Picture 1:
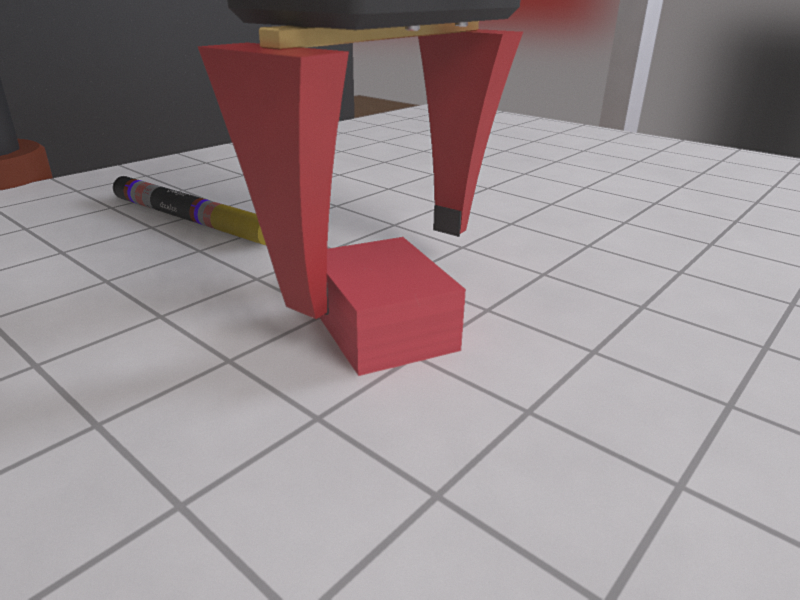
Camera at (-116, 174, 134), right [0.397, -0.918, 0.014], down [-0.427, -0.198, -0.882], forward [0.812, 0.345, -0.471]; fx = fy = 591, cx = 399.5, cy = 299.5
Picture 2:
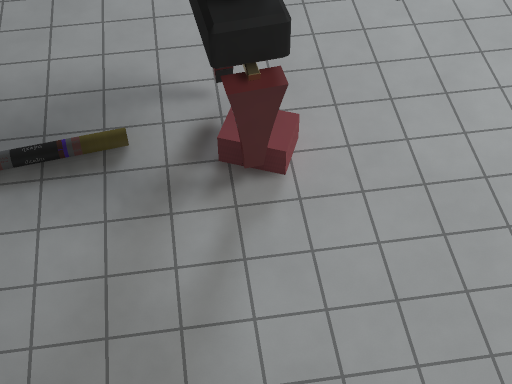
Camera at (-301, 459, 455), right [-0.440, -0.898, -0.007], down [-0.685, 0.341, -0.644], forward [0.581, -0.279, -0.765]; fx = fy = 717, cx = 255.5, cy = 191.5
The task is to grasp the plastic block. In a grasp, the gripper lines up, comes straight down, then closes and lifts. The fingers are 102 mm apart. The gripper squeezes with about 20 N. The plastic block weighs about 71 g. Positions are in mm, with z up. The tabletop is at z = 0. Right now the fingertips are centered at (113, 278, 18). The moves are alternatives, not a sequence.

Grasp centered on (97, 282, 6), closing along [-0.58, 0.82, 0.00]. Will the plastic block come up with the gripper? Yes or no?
Yes

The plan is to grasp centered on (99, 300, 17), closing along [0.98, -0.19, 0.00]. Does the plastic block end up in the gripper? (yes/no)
no

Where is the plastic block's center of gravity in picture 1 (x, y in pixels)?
(382, 299)

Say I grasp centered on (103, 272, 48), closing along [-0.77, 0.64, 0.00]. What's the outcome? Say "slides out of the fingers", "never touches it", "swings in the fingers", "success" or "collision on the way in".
never touches it

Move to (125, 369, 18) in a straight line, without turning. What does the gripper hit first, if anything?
Nothing

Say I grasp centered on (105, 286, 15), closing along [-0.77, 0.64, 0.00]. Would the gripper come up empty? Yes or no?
No

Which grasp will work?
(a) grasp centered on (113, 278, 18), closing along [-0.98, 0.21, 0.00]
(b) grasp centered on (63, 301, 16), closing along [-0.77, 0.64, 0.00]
(a)

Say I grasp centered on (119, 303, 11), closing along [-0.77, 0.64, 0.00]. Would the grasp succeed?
No

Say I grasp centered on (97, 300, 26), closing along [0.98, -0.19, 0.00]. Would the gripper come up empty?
Yes

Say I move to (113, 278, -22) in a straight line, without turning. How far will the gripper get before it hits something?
About 19 mm

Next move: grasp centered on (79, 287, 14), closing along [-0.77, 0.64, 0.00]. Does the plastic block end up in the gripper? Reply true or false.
true

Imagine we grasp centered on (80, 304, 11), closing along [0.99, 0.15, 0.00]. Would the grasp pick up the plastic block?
No.

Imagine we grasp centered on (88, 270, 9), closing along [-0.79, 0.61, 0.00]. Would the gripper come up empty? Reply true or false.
false

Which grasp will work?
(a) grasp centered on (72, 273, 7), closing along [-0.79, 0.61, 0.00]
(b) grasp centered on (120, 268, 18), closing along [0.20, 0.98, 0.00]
(a)

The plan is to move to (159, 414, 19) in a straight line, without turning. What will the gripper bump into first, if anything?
Nothing
